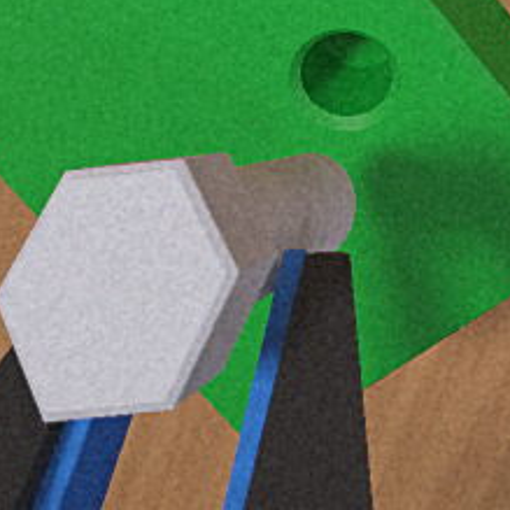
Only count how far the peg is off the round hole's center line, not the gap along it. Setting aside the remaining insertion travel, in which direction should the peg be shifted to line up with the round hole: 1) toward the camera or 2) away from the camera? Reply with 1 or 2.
1
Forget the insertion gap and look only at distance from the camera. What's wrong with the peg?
Too far from the camera.
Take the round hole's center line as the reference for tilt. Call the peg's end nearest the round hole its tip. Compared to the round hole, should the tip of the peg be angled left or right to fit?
Left.
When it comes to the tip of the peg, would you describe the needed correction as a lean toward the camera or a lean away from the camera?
Toward
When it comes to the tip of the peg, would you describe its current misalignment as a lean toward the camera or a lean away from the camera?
Away
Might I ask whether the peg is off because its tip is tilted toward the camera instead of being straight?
No
